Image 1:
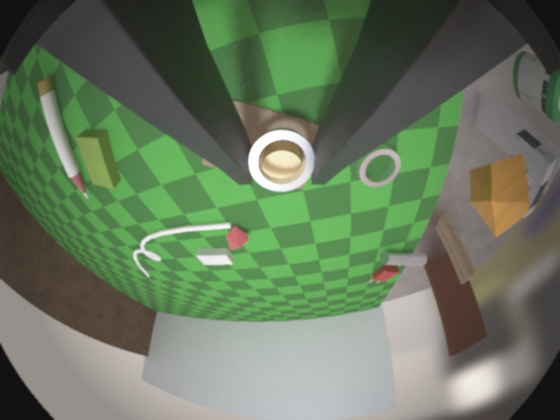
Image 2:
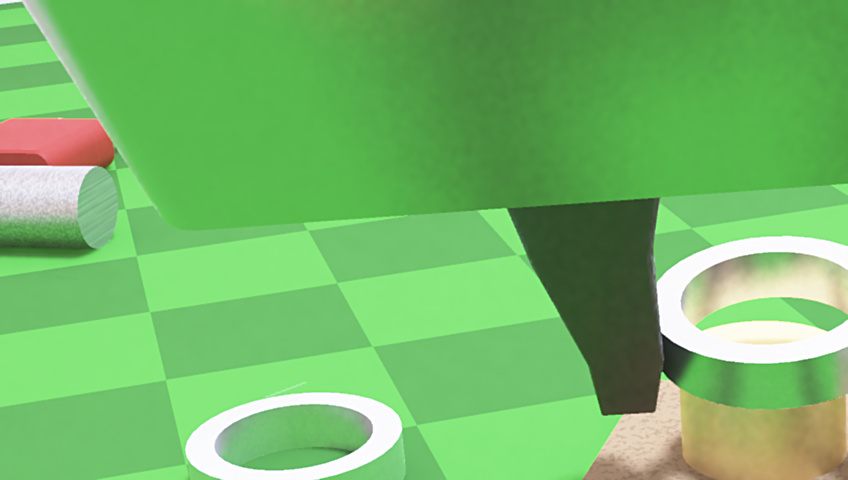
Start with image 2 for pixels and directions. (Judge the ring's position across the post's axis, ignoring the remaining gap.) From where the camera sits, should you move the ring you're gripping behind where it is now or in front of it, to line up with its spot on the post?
Behind

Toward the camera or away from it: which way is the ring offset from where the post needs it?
Toward

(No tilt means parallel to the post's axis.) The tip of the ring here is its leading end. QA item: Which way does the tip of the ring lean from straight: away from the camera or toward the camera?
The tip leans 10.9° away from the camera.

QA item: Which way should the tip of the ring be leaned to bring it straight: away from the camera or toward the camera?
The tip should be leaned 10.9° toward the camera.

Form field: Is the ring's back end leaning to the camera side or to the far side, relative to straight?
The back end leans 10.9° to the camera side.

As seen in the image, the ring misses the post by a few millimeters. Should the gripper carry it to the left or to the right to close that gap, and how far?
To the left, 1.9 mm

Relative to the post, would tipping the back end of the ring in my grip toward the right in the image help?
Yes

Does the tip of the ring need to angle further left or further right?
Further left
